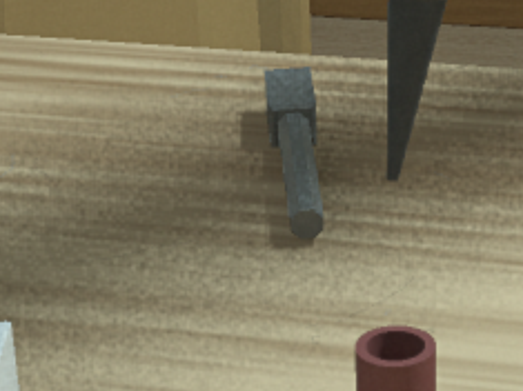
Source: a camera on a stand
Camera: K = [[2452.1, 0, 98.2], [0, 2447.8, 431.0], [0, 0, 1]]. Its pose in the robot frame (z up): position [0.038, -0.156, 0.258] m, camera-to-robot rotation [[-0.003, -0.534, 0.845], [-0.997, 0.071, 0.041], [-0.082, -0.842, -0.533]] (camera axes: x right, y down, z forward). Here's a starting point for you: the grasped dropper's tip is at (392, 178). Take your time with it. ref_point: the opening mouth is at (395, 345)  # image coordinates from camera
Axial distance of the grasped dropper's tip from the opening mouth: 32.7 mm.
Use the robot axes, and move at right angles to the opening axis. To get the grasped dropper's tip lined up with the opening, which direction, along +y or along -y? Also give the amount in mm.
+y, 0.1 mm

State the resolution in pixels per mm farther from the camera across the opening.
2.9

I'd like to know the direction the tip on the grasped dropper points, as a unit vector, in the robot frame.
[-0.01, 0.14, -0.99]

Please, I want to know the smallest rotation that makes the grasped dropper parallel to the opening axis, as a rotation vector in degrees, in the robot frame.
[-8, 0, 0]

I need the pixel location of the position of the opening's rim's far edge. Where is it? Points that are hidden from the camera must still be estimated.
(395, 330)

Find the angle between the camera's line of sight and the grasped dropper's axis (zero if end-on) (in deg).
65°

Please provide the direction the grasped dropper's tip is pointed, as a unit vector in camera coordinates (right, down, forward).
[-0.06, 0.85, 0.53]

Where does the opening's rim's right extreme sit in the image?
(425, 344)

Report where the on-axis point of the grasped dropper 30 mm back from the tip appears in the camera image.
(415, 12)

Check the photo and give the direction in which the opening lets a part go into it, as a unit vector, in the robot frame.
[0.00, 0.00, -1.00]

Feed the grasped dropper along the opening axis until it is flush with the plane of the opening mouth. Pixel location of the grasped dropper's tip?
(395, 345)

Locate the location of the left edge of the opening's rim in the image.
(365, 346)

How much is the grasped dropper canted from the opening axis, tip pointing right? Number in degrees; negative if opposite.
-8

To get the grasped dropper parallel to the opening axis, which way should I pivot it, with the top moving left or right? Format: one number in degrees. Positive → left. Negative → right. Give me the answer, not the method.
8
